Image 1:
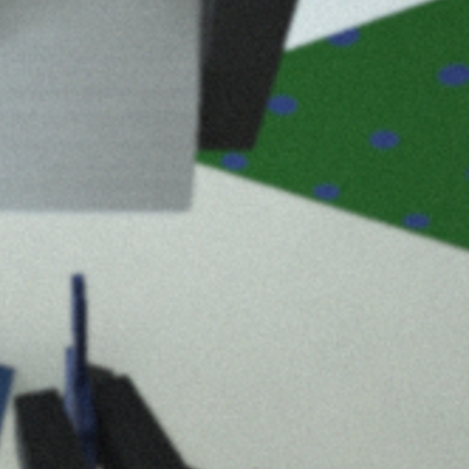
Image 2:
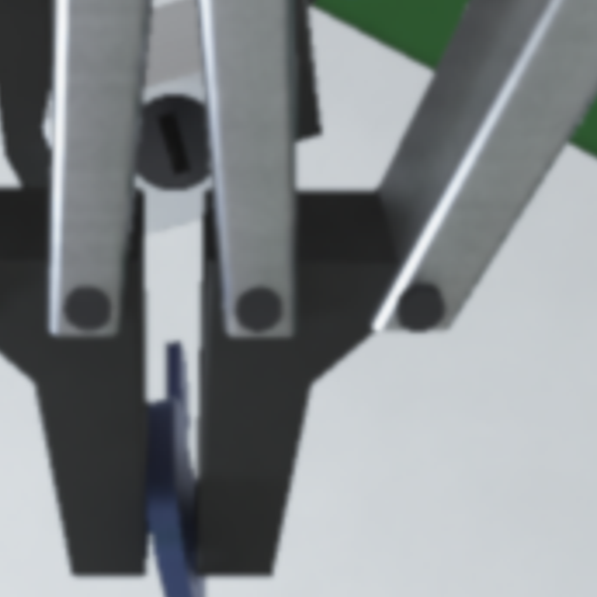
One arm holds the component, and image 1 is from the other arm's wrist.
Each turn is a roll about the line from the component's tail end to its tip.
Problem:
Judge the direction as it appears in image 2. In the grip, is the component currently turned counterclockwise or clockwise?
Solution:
counterclockwise
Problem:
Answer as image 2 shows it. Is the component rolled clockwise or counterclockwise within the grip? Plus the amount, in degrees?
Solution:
counterclockwise, 9.6°
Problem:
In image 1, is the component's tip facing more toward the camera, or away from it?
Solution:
toward
